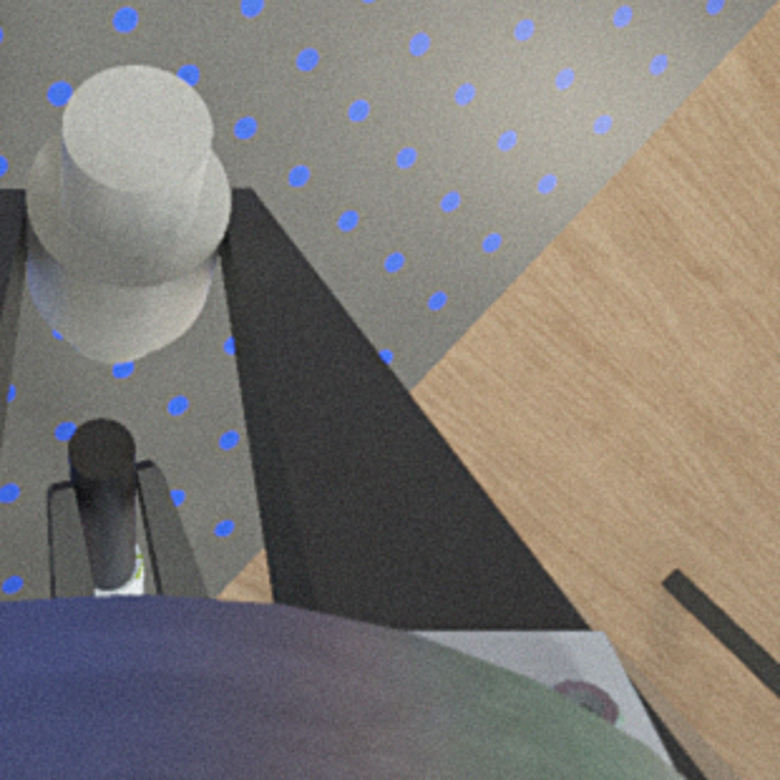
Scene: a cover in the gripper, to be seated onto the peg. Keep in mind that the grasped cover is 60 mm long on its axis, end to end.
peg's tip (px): [101, 448]
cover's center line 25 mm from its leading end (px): [121, 247]
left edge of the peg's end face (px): [67, 449]
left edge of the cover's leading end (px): [58, 313]
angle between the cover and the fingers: 53 degrees
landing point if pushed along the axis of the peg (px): [117, 472]

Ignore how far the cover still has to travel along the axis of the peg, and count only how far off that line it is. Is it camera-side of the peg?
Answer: Yes.

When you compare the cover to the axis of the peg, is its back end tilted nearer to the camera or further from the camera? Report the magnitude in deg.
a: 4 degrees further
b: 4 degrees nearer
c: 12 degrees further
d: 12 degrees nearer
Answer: d

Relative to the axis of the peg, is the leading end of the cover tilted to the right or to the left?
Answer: left

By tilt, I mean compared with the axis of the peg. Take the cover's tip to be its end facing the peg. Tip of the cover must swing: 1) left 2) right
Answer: 2

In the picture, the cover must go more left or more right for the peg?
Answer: More left
